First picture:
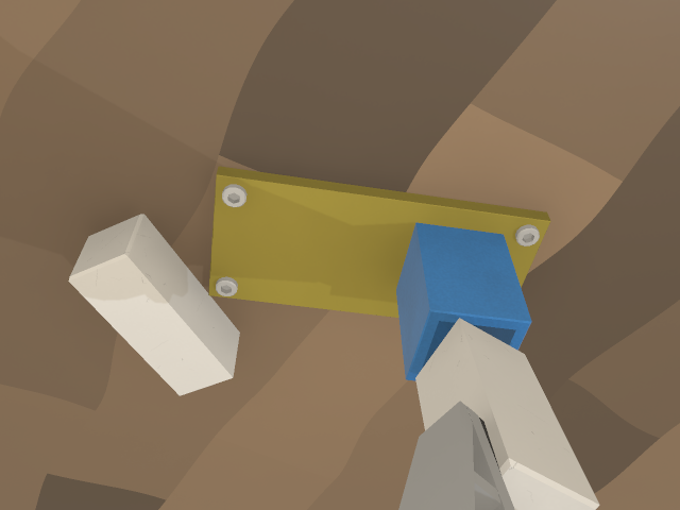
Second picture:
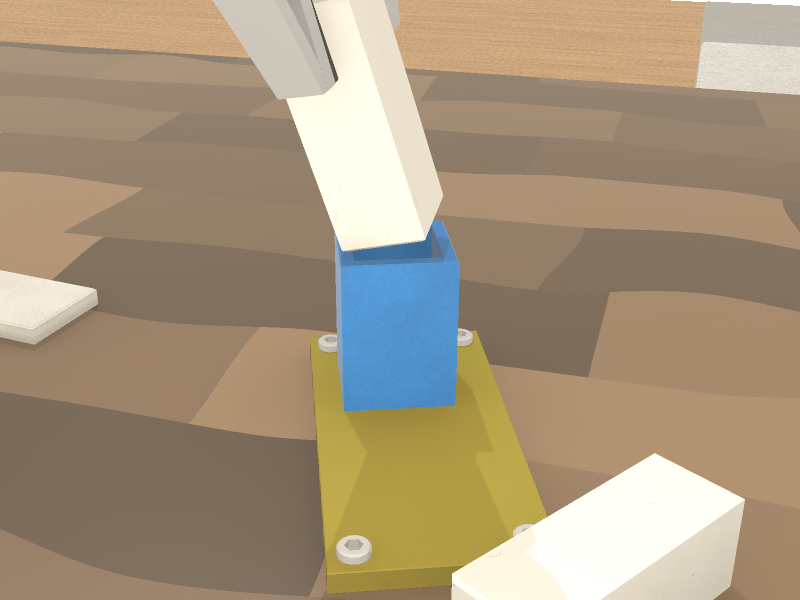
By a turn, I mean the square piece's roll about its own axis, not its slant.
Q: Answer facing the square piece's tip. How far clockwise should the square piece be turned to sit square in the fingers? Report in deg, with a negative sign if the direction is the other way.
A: -12

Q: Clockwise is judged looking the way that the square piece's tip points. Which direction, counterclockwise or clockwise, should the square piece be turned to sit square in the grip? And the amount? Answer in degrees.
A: Clockwise, 12°

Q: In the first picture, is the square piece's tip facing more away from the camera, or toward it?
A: Away

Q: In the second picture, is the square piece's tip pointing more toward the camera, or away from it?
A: Away

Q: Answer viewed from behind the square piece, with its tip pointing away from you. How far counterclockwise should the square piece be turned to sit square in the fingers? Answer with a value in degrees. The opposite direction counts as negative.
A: -12

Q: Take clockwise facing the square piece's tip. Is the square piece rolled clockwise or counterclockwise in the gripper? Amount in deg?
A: Clockwise, 12°
